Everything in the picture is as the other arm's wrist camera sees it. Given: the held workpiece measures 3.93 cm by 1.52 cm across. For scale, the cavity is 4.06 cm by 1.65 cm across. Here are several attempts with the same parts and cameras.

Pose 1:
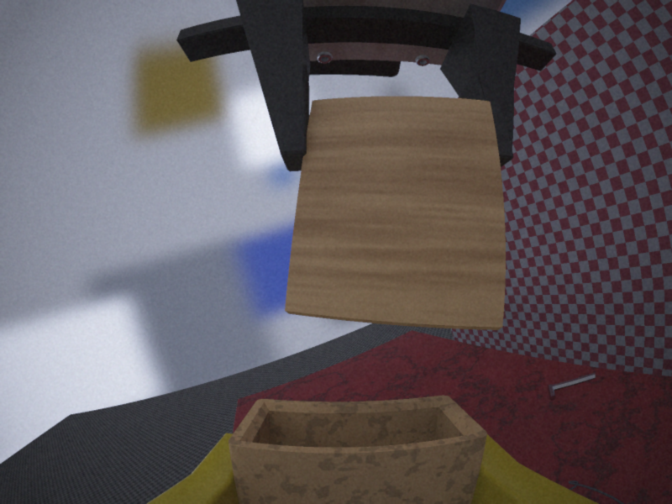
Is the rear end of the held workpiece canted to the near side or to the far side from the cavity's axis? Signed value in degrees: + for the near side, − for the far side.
-3

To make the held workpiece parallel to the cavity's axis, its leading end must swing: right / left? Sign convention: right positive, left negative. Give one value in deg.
5

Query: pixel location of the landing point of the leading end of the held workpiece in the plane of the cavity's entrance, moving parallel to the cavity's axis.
x=390, y=420

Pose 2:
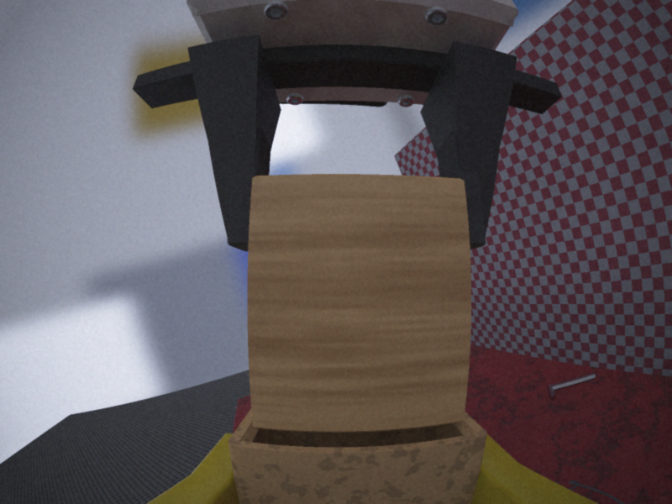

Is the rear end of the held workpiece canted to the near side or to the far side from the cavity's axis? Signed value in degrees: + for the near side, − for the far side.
0

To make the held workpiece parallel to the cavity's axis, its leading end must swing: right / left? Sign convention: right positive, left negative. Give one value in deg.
0

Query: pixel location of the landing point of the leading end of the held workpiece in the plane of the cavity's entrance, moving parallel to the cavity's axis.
x=358, y=422

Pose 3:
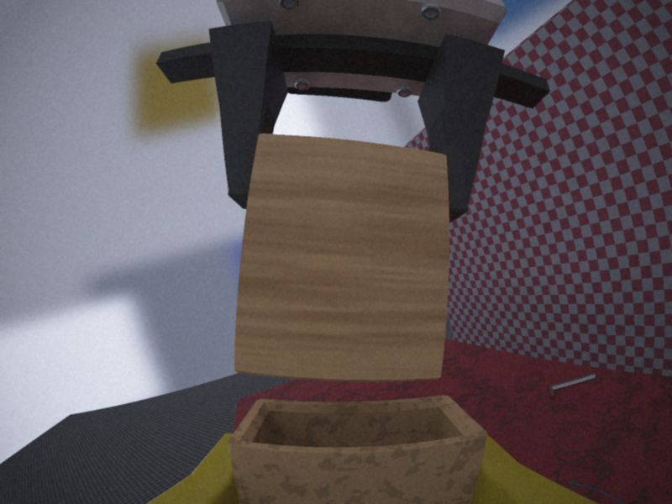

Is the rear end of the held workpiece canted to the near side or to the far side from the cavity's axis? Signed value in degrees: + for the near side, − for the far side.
-1

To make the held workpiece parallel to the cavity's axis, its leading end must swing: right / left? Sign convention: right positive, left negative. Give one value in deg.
4

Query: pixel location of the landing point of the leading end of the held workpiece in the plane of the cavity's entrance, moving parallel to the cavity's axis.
x=337, y=416

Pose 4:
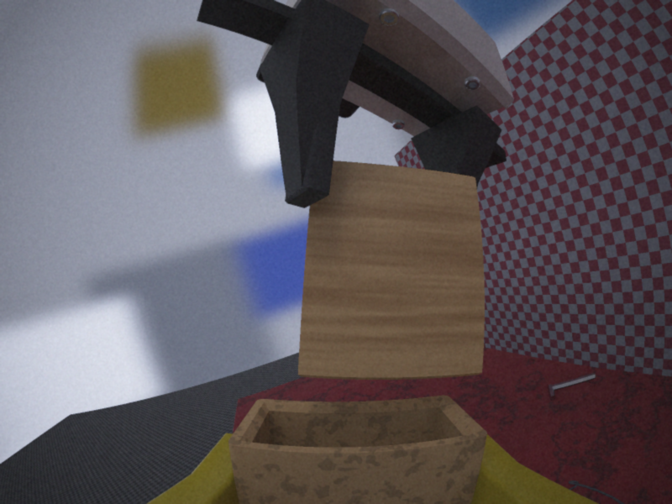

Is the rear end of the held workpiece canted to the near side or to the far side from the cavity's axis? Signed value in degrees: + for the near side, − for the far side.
-7

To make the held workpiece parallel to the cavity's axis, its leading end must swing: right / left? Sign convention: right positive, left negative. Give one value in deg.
2

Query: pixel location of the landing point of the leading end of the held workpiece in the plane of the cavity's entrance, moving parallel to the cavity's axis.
x=387, y=407

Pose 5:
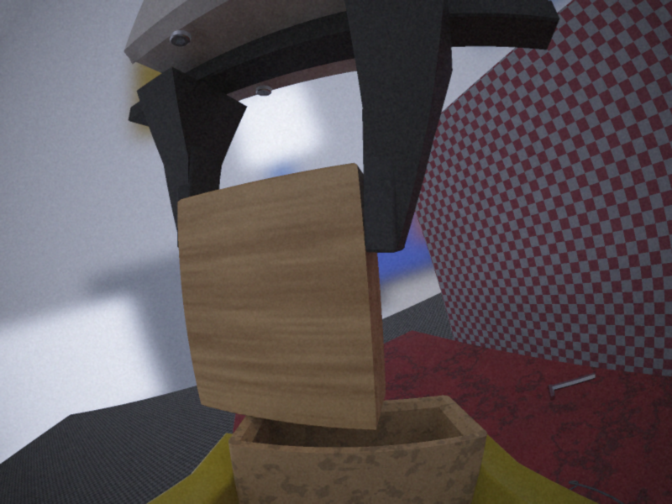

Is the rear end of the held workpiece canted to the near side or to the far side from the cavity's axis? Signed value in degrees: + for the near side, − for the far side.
5

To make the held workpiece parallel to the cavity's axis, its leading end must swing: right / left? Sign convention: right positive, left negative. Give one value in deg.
-5

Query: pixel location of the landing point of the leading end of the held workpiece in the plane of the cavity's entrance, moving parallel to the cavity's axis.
x=291, y=413

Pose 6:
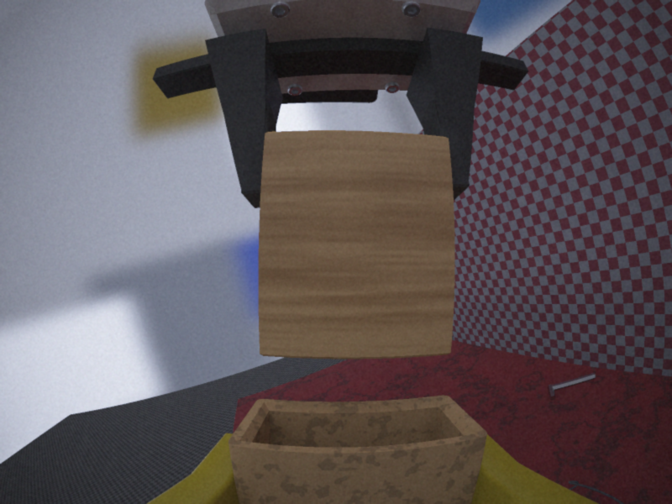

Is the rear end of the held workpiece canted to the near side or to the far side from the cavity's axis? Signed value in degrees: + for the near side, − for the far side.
4

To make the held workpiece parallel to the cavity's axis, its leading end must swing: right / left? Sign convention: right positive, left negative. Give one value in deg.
1

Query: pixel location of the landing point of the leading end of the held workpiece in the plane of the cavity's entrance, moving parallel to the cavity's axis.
x=354, y=406
